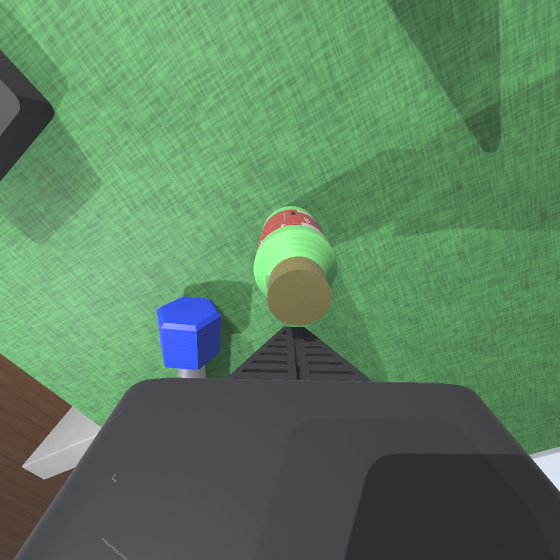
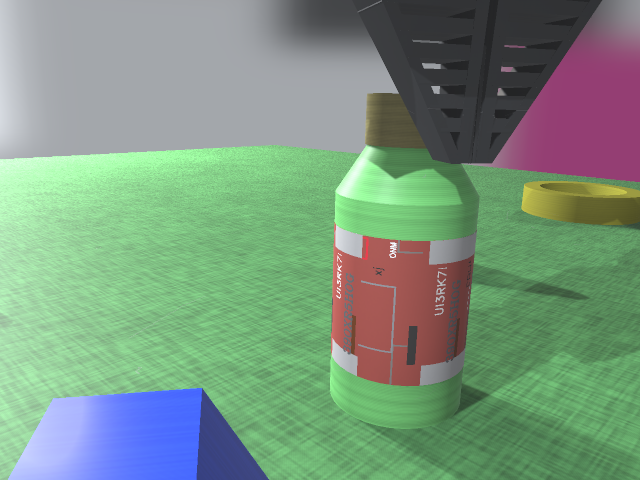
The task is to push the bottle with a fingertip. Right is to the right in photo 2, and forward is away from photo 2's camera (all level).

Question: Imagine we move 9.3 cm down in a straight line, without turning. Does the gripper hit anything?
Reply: Yes
